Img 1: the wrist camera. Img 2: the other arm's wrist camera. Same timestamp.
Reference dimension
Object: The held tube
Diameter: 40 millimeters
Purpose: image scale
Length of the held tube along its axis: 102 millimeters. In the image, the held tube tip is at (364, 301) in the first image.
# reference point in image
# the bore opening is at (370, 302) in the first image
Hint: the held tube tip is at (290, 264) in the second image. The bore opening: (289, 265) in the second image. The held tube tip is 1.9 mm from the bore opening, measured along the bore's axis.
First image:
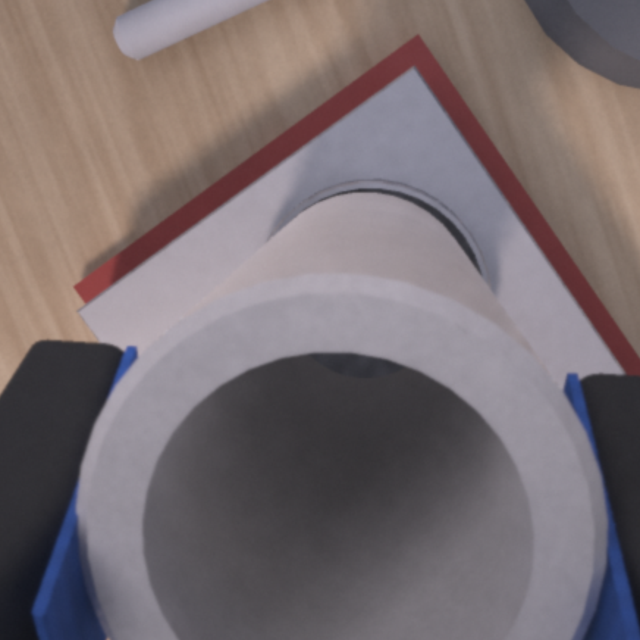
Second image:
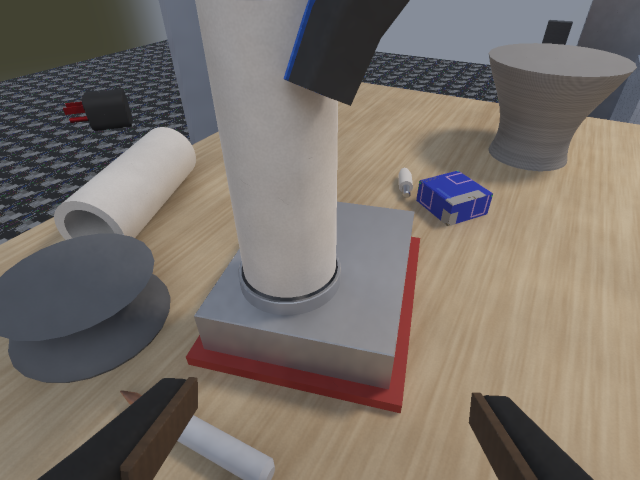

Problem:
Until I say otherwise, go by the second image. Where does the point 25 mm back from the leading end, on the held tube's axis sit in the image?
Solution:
(286, 216)

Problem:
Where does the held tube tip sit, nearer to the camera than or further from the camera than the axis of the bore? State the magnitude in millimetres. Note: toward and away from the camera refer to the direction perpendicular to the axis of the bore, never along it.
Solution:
1.1 mm nearer

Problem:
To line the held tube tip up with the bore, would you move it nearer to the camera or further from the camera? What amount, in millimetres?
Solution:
1.1 mm further

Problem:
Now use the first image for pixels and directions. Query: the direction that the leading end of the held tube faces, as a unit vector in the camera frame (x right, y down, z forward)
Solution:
[0.08, -0.15, 0.98]

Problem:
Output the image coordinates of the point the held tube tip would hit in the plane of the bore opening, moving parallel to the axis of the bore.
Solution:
(364, 299)

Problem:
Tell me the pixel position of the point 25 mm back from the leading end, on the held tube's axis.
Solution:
(360, 329)

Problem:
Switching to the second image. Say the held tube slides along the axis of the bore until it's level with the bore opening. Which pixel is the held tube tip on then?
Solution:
(290, 267)

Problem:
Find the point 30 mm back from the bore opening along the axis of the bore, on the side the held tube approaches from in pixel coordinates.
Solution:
(285, 208)

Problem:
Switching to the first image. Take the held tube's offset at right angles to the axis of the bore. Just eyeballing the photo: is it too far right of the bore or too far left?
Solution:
It's too far left.

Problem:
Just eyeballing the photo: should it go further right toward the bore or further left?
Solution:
It should go further right.
